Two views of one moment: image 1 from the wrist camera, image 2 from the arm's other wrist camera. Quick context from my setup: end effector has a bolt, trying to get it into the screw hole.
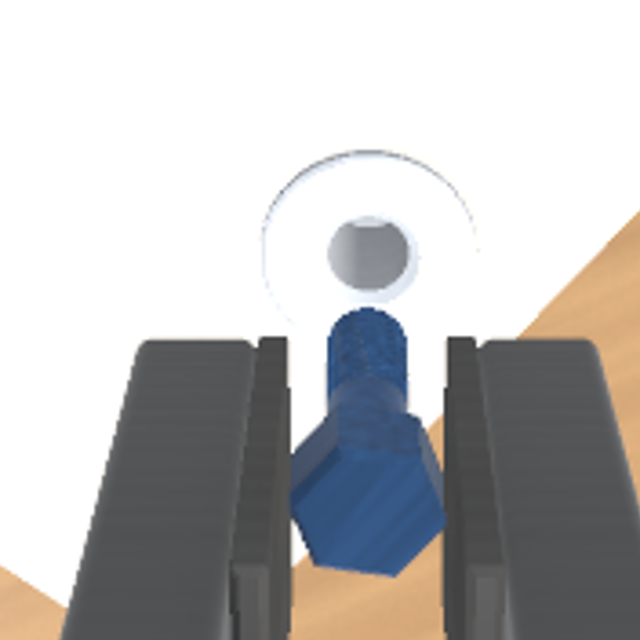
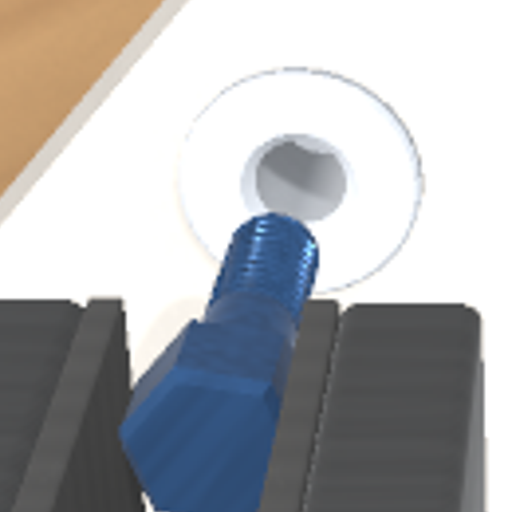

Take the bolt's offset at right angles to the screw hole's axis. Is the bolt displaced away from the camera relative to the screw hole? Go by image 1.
Yes
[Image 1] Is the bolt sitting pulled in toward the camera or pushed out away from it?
Pushed out away from the camera, 1 mm.
